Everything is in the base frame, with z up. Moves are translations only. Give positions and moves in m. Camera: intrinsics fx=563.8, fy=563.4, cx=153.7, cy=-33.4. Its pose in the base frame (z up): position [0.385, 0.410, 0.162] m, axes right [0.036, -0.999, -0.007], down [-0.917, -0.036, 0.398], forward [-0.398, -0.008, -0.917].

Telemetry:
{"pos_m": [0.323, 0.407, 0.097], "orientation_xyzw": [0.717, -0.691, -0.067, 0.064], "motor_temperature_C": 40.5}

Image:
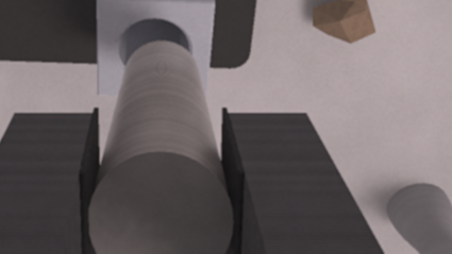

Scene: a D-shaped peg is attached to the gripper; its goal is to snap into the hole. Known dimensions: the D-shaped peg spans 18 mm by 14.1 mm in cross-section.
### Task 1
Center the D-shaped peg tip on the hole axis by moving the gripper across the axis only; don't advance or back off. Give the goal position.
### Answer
[0.322, 0.409, 0.097]
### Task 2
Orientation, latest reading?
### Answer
[0.717, -0.691, -0.067, 0.064]
